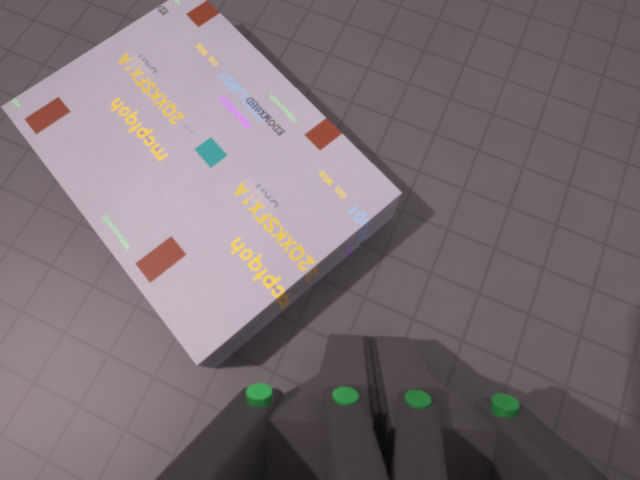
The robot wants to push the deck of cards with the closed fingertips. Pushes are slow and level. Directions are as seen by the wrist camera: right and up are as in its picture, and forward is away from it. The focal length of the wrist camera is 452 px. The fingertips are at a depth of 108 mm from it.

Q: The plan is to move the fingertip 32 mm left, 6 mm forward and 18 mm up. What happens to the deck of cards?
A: It slides, and turns clockwise by about 15° (seen from above).
